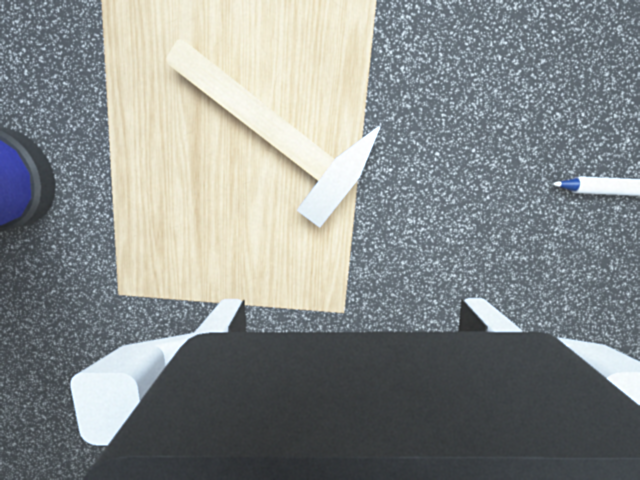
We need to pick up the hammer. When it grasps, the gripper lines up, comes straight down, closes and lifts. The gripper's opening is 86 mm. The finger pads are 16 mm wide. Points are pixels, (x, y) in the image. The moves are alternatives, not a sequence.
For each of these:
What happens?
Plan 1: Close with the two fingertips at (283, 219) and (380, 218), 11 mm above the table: It slips out as the fingers close.
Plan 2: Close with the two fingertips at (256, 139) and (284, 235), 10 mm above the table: A finger hits the hammer on the way in.
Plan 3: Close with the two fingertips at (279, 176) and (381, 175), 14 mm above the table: It's held firmly, and lifts cleanly.
